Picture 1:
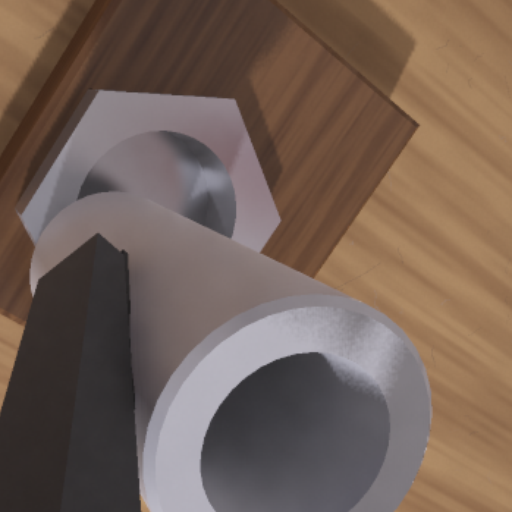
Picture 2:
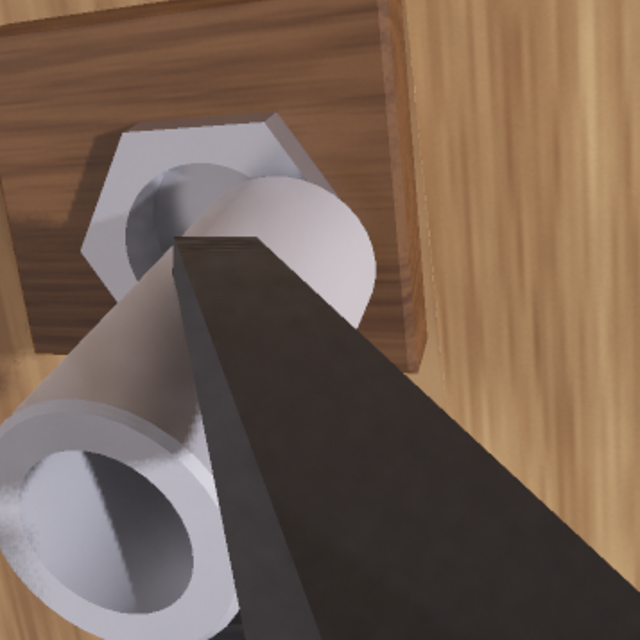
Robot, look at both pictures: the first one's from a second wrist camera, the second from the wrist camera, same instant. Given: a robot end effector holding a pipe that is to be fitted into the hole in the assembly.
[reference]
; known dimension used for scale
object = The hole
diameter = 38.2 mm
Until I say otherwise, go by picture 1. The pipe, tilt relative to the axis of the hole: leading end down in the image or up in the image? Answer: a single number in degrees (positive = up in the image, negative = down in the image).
-1
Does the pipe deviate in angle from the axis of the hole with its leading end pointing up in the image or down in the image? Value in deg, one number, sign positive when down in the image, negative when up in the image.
1
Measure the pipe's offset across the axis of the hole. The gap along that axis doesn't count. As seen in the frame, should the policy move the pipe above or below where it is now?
Above
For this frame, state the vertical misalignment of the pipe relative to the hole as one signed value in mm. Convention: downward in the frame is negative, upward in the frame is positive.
-11.8 mm
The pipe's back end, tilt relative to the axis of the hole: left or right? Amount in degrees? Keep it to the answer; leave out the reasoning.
left, 1°
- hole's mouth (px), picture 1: (157, 218)
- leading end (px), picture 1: (110, 273)
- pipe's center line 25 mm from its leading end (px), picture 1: (143, 304)
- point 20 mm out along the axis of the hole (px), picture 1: (190, 237)
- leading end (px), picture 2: (282, 262)
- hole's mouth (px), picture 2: (208, 250)
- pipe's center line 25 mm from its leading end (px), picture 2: (246, 316)
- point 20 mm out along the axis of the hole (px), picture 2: (174, 286)
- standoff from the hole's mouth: 0.7 mm
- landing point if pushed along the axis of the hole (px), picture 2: (283, 260)
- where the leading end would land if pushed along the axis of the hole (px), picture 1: (110, 272)
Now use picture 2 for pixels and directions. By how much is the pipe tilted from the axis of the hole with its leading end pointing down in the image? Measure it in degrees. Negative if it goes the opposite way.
-2
